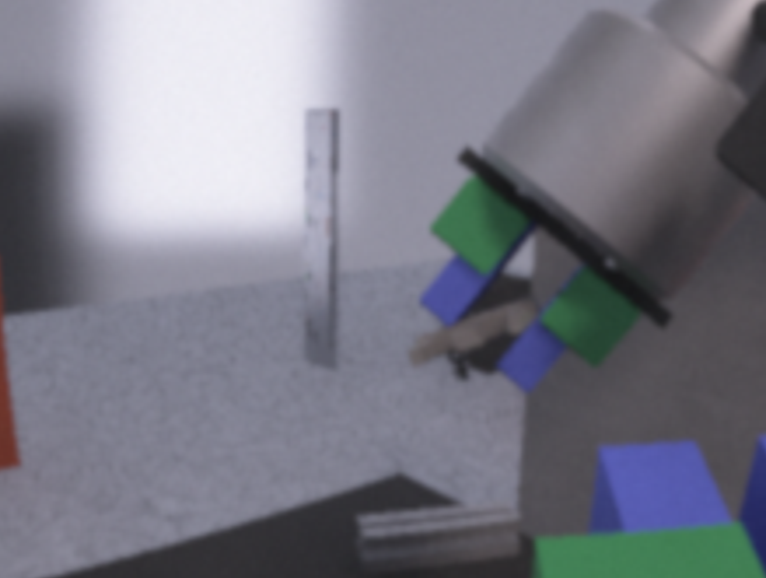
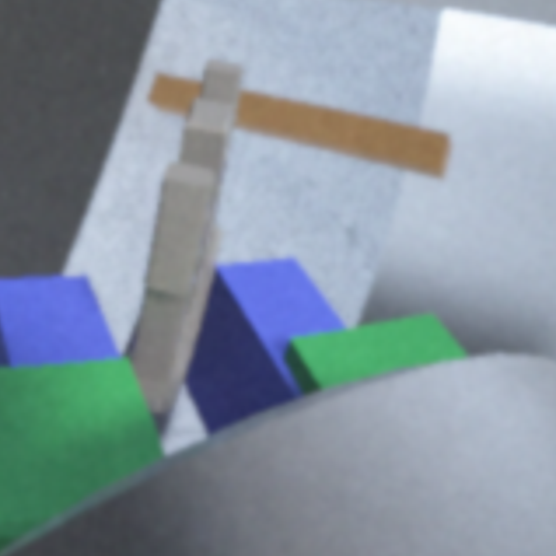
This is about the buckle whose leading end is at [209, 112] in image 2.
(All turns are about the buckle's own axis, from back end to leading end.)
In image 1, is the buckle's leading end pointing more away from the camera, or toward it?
toward
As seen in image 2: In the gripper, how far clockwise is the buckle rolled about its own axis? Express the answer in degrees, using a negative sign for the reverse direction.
31.4
